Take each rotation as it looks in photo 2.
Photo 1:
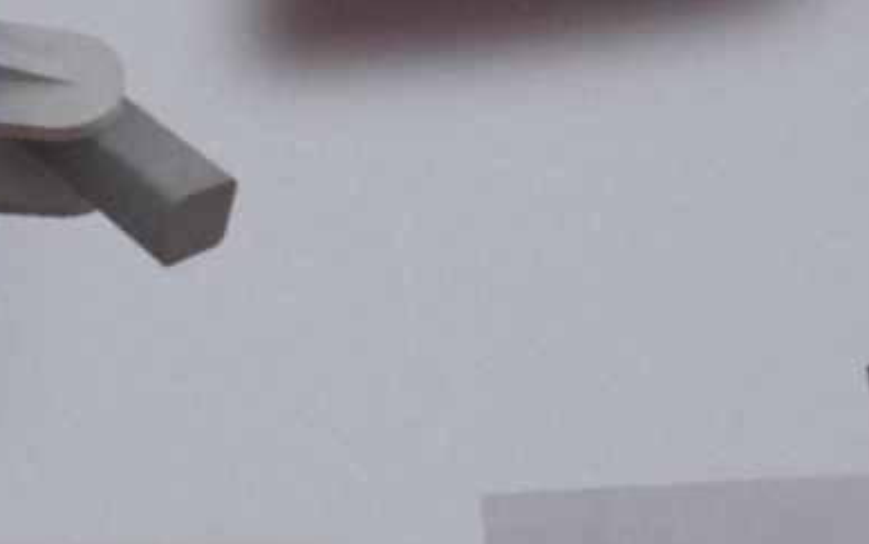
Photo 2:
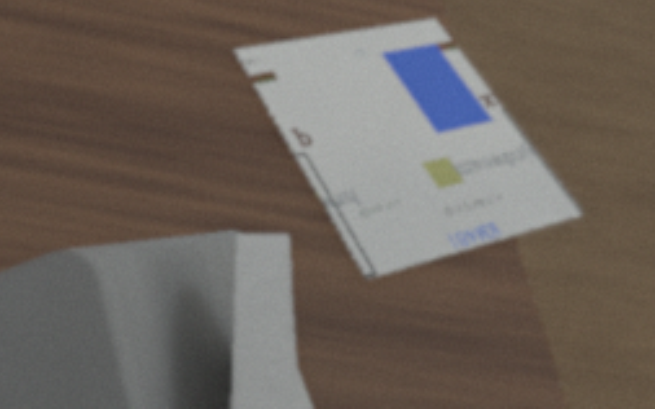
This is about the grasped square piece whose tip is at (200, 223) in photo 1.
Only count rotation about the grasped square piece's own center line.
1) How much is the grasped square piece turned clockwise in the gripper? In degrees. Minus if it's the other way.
-19
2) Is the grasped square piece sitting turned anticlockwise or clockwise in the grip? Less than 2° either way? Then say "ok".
Anticlockwise
